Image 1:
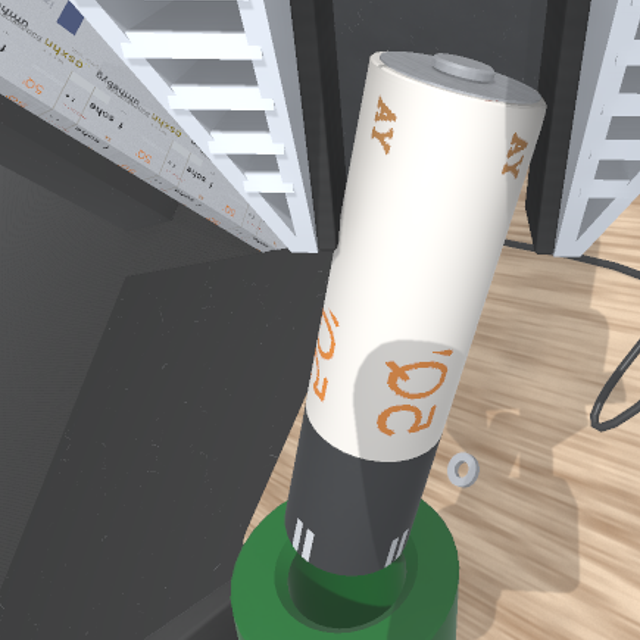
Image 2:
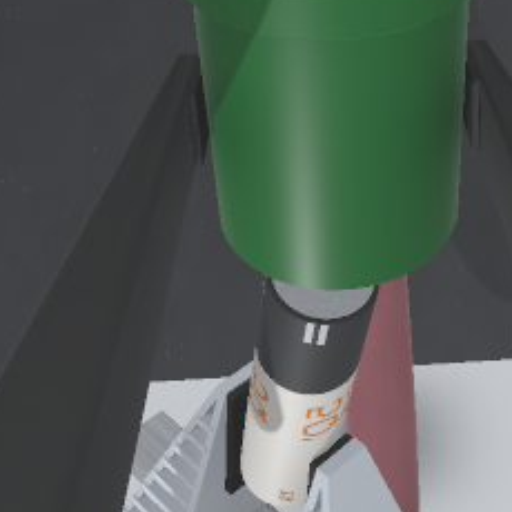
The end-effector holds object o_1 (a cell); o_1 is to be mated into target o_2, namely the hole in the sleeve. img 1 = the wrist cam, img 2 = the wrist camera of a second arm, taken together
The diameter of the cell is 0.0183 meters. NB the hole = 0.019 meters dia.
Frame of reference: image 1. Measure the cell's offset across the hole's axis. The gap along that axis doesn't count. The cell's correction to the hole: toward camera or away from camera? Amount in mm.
Away from camera, 3.0 mm.
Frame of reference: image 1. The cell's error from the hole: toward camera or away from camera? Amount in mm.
Toward camera, 3.0 mm.
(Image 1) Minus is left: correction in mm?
-0.6 mm
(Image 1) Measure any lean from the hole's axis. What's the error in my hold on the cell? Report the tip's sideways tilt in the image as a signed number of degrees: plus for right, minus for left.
-13°
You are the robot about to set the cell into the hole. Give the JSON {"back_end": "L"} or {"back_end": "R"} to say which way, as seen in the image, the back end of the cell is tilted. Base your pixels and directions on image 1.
{"back_end": "R"}
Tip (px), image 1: (348, 520)
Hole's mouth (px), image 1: (347, 563)
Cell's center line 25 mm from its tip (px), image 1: (381, 387)
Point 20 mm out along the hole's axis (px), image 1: (340, 471)
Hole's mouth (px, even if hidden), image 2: (339, 204)
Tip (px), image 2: (323, 273)
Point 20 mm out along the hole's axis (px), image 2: (342, 297)
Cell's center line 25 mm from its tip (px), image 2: (306, 357)
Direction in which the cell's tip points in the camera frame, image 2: [0.16, -0.73, -0.66]
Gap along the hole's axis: 13.2 mm
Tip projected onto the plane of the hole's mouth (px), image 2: (320, 210)
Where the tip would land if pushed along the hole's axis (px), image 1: (352, 580)
